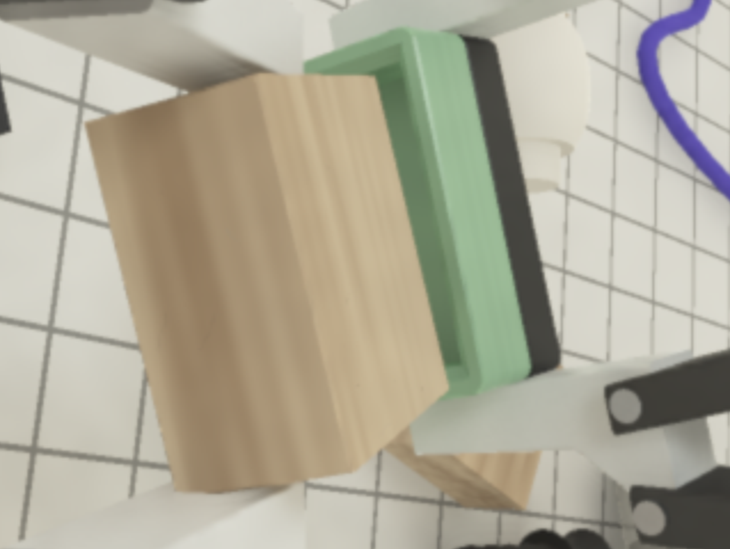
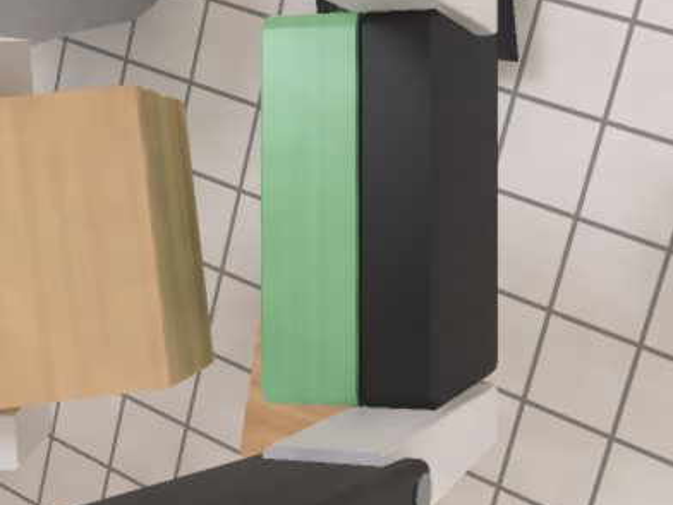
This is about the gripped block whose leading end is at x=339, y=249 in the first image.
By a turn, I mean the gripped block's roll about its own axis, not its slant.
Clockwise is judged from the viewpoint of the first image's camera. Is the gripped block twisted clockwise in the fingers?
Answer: no

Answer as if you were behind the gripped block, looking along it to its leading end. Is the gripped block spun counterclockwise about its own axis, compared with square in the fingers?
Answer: yes
